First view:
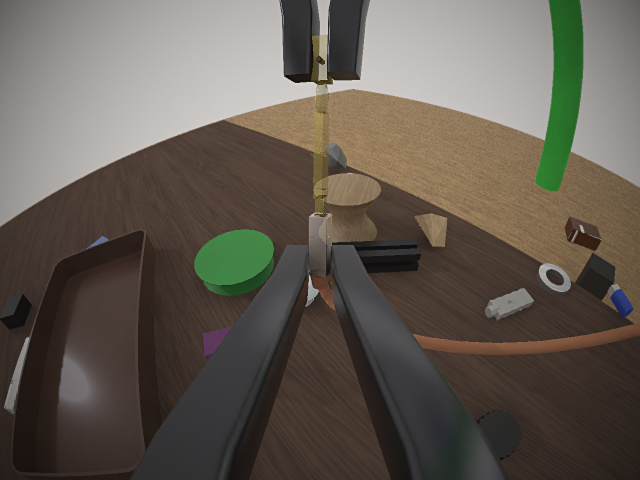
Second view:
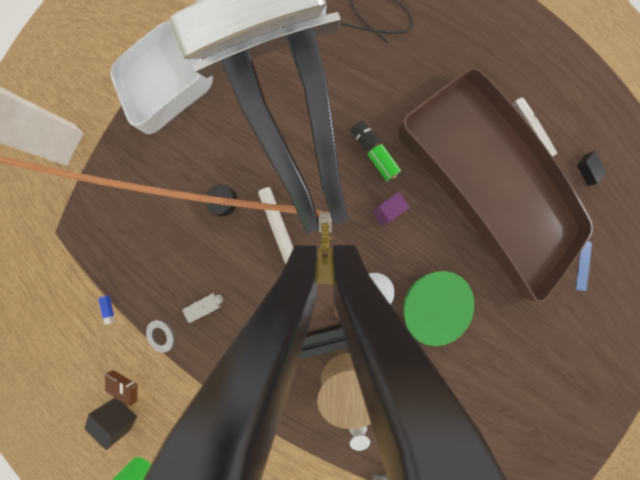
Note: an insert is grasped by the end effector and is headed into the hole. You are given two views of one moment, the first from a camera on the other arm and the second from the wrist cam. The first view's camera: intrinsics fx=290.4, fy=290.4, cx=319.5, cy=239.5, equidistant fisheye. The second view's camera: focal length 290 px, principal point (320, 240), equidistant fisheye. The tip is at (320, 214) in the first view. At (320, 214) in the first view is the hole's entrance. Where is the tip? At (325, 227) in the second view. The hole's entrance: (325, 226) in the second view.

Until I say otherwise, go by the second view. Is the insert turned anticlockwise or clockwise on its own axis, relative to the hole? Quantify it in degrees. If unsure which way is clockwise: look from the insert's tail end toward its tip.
Hard to tell from this view: somewhere between 6 degrees clockwise and 30 degrees anticlockwise. A closer look or another angle would help.

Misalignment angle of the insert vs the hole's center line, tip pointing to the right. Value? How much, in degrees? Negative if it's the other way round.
0
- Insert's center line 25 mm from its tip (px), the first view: (321, 147)
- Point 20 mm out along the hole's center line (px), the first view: (320, 161)
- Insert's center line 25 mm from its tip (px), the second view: (325, 240)
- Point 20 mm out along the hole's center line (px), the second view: (325, 236)
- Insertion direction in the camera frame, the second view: [0.01, -0.30, 0.95]
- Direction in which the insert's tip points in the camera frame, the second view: [0.02, -0.30, 0.95]
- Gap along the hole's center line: 0.2 mm
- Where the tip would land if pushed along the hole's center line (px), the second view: (325, 227)
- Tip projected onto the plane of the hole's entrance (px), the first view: (320, 214)
